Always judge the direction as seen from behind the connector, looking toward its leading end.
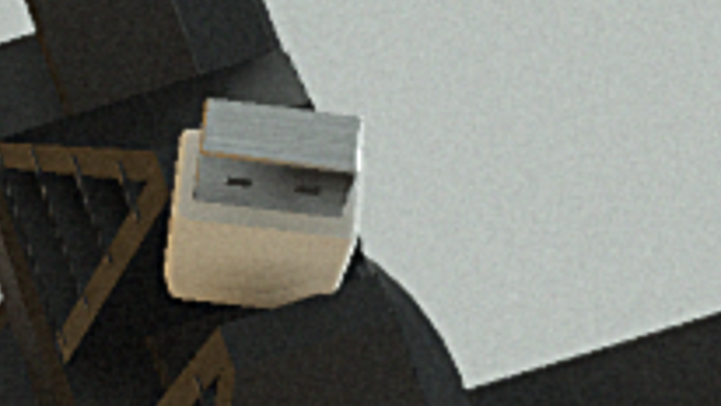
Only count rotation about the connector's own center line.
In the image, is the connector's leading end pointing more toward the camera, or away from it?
toward
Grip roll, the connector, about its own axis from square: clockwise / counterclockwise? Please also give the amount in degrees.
26 degrees counterclockwise
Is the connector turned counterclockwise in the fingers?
yes
